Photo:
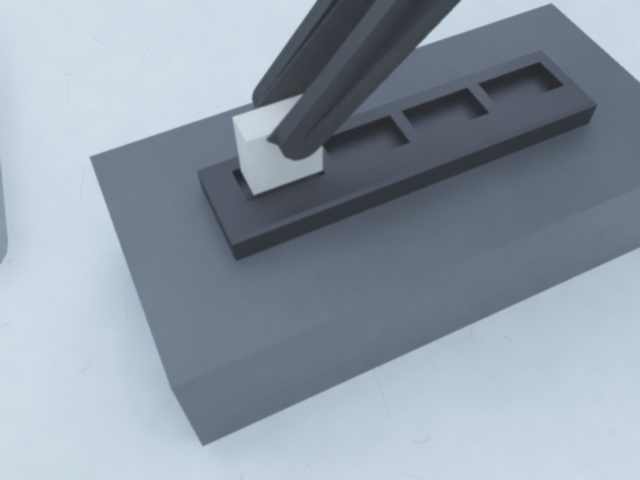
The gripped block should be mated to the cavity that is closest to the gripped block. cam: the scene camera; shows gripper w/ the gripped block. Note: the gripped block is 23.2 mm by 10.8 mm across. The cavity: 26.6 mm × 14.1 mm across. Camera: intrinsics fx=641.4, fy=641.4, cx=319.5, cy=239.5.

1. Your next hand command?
It's lined up and straight, so push it straight in.
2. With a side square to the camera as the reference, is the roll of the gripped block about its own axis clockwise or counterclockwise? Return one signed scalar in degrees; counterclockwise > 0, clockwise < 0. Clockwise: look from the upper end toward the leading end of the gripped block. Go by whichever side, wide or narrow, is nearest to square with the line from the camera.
19
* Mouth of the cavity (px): [278, 172]
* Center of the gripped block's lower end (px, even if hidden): [282, 172]
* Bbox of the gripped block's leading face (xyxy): [245, 152, 318, 193]
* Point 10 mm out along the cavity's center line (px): [276, 151]
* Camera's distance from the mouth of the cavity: 20.6 cm
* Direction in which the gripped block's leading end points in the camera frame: [0.01, 0.57, 0.82]
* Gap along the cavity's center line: 1 mm
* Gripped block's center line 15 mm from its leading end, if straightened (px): [278, 139]
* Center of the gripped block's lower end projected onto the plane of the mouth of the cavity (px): [282, 174]
